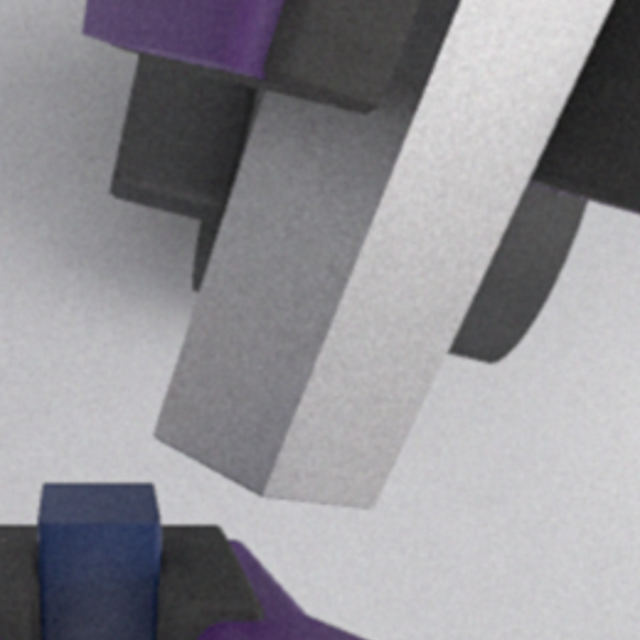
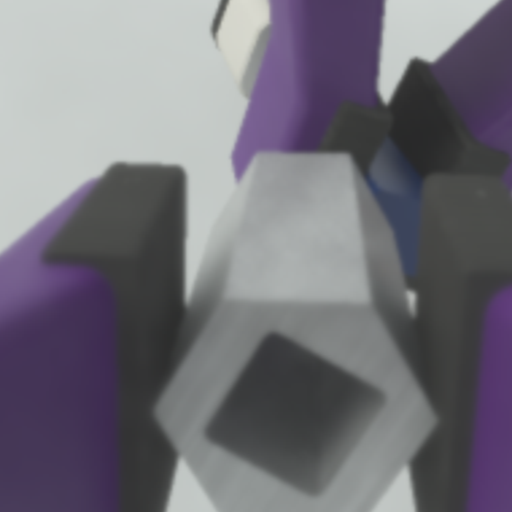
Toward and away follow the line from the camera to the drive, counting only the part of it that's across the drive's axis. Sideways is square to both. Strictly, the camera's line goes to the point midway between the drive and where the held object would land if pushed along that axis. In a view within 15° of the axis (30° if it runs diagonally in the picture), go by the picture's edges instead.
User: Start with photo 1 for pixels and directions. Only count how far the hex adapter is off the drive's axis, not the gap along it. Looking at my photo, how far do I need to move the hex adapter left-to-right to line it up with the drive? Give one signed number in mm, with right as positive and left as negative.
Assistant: -12.8 mm

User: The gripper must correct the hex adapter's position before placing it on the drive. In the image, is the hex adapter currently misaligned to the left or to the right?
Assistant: To the right

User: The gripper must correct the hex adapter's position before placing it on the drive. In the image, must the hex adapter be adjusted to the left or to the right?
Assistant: To the left

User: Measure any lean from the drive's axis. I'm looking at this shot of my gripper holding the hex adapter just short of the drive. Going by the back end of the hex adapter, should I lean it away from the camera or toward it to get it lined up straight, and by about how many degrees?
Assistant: Away from the camera, 2.3°

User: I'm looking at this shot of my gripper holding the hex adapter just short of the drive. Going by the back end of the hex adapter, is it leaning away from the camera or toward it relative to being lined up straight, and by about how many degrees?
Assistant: Toward the camera, 2.3°

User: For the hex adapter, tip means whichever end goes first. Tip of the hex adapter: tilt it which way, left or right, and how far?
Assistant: 16.0° to the right

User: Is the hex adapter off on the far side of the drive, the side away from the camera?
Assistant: Yes

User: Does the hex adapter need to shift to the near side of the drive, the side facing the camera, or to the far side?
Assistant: near

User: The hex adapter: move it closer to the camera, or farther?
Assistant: Closer
